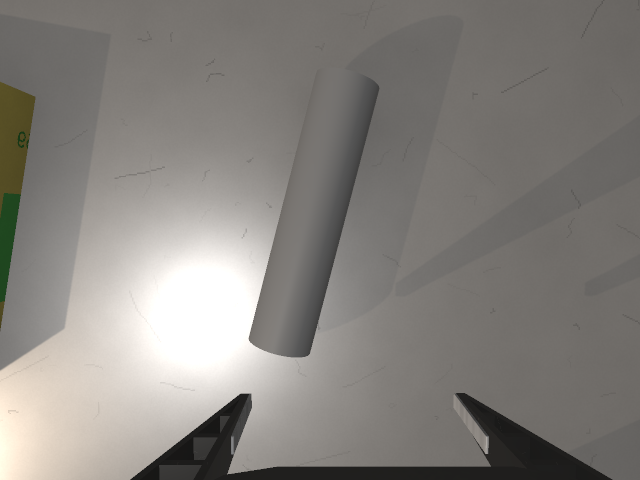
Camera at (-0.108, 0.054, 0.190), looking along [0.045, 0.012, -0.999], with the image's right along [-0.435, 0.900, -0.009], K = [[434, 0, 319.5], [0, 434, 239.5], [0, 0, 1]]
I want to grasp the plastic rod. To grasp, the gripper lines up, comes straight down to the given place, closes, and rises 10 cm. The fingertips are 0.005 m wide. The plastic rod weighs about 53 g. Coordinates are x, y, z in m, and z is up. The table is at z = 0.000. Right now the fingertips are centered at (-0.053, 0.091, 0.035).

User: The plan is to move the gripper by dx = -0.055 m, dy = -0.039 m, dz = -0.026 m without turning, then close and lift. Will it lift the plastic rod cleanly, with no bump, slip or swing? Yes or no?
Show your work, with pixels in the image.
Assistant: Open fingertips: (234, 218) and (409, 217)
Their height above the table: 0.009 m
Way in: clear.
The fingers overlap it by 0.017 m from their tips.
Width at the pads: 0.027 m
Once gripped, the pads press on it about 15° from head-on.
Weight: about 53 g
Center of mass: (313, 215), 0.001 m horizontally from the middle of where it's gripped
The pads can hold that.
Answer: Yes
